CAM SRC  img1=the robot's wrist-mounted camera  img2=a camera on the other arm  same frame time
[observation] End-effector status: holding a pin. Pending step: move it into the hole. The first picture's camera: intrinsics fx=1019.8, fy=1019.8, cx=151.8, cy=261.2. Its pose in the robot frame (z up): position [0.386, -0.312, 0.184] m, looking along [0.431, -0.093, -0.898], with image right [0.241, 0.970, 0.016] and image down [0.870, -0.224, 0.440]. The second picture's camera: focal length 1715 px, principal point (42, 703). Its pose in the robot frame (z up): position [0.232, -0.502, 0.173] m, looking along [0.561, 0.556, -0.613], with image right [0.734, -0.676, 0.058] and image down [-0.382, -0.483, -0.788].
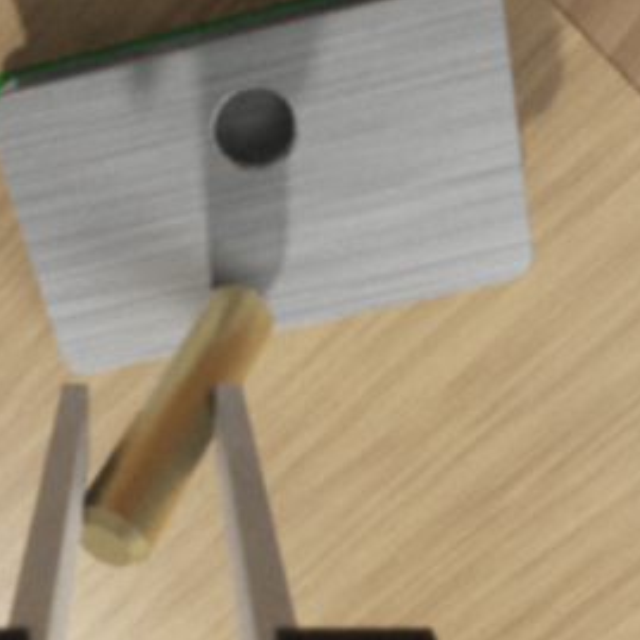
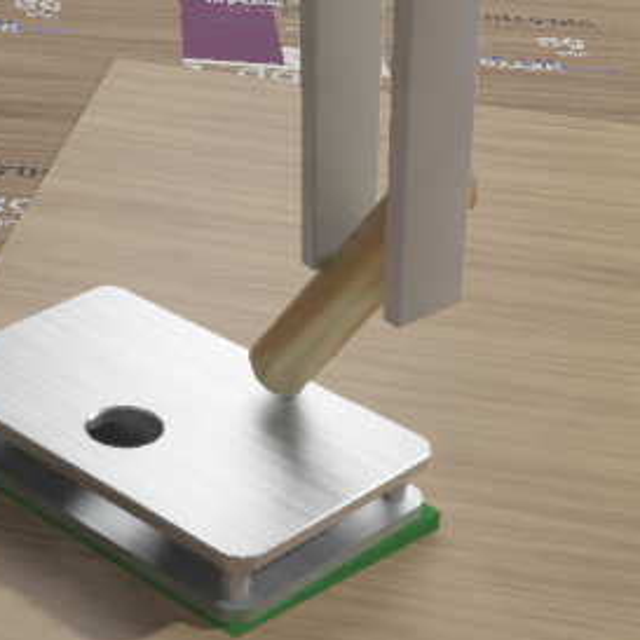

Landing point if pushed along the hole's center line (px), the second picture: (269, 387)
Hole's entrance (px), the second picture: (124, 426)
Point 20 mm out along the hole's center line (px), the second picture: (128, 331)
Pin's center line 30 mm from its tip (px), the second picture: (364, 271)
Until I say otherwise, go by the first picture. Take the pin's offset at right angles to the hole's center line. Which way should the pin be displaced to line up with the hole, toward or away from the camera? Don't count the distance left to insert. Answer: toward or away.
toward
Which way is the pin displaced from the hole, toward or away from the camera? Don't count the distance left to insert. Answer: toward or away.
away
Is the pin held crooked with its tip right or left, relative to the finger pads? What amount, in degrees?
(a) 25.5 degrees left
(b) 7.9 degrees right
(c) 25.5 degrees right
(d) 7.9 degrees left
c
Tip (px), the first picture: (244, 306)
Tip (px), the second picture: (270, 375)
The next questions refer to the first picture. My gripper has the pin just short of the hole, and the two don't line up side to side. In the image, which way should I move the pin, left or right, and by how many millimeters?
Right, 9.6 mm
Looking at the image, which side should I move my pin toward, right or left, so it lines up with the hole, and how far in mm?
Right, 9.6 mm
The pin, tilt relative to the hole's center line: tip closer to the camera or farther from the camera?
Closer
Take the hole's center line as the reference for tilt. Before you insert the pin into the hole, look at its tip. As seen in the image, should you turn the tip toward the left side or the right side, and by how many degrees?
The left side, 29.6 degrees
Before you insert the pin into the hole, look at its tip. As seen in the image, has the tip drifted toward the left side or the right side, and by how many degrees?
The right side, 29.6 degrees
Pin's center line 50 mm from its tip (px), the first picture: (121, 517)
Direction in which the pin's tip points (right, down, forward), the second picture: [-0.47, 0.49, 0.73]
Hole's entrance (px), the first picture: (255, 129)
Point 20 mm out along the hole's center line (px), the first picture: (267, 162)
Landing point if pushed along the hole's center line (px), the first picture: (243, 301)
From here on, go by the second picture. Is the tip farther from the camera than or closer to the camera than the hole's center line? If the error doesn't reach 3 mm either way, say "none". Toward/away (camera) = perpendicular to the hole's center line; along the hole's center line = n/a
Farther
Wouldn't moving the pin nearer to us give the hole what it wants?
Yes
